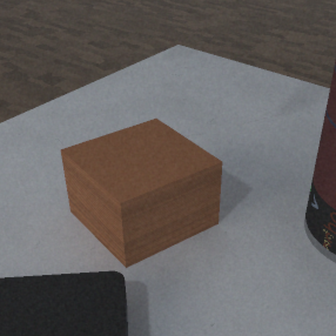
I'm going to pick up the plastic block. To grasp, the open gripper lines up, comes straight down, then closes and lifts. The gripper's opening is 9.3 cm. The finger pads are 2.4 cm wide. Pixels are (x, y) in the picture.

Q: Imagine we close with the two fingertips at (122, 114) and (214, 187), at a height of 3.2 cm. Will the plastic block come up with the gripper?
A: Yes
